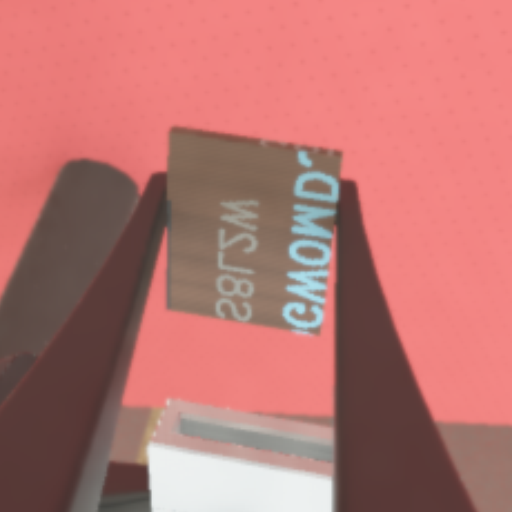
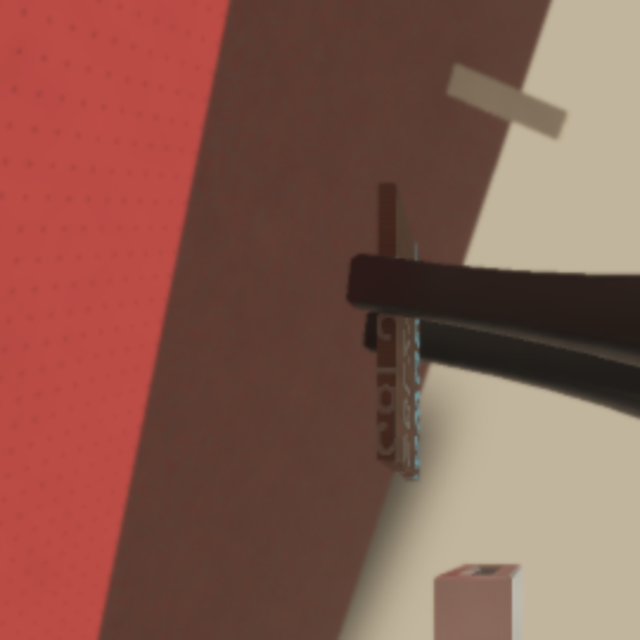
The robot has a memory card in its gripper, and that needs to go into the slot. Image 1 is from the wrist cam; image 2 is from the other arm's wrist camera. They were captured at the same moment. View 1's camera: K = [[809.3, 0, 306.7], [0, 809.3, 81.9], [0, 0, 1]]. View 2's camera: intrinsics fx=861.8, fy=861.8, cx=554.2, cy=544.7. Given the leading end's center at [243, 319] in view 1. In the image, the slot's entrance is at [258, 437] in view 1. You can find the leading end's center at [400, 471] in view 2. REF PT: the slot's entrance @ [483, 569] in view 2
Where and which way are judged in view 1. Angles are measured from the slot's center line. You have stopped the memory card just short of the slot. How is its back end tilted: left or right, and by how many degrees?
Right, 2°
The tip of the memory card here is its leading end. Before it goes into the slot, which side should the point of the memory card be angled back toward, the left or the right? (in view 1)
It should be angled back toward the right.
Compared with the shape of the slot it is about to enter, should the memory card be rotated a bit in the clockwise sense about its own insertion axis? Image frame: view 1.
Yes
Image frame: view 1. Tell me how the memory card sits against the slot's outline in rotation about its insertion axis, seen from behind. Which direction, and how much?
Counterclockwise, 2 degrees
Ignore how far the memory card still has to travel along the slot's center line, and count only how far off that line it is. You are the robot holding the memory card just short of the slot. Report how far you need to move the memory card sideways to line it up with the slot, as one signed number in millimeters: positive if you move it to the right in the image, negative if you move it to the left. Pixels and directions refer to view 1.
+2.4 mm
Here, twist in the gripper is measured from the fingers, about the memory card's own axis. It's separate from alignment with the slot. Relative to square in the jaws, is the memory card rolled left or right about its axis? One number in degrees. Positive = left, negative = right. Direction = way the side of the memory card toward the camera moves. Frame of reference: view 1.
6
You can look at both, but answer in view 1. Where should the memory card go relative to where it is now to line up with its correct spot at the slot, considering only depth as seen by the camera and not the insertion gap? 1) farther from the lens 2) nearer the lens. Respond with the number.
2
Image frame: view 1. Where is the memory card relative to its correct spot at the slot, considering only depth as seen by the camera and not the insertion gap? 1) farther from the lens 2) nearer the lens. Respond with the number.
1
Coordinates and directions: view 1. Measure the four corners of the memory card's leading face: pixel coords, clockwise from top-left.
[169, 301], [321, 327], [320, 337], [165, 311]
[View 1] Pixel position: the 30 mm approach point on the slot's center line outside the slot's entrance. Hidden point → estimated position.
[261, 278]
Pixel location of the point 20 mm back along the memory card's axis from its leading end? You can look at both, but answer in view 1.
[250, 212]
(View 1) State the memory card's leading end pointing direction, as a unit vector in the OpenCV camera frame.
[-0.09, 0.89, 0.45]
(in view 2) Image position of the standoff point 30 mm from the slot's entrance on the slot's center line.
[483, 344]
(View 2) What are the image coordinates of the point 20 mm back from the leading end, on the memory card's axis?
[400, 316]
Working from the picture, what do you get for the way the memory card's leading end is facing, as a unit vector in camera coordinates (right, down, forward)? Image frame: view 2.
[0.00, 1.00, -0.02]
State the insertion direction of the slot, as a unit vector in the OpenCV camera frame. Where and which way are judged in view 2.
[0.00, 1.00, 0.02]
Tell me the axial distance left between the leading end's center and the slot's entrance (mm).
12.7
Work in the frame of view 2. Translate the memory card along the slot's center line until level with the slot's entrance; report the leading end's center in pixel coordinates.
[400, 571]
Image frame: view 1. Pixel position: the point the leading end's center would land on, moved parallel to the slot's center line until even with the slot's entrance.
[243, 380]
